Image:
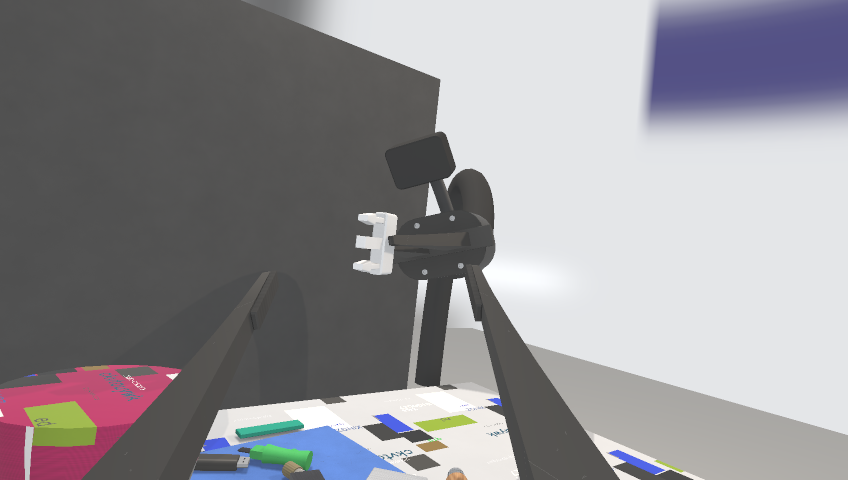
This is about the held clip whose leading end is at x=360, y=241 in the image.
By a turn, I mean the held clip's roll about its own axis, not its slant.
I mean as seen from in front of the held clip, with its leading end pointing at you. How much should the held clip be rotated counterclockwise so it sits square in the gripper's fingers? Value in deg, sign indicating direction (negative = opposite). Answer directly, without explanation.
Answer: 16
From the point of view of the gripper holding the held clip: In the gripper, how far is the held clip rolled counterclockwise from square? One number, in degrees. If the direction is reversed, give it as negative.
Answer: 16
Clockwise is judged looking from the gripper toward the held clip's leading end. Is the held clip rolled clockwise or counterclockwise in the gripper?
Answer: Counterclockwise
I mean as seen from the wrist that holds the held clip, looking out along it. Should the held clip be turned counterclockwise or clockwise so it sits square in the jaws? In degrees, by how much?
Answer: 16 degrees clockwise
